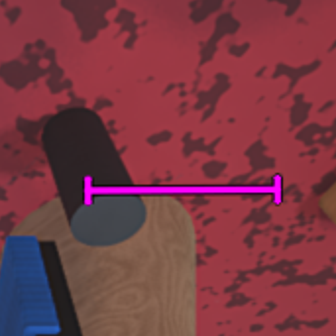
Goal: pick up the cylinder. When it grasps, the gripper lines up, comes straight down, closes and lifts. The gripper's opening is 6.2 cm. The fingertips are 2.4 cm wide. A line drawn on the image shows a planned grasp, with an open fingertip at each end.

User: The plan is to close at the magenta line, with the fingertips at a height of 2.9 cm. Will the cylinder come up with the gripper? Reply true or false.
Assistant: false
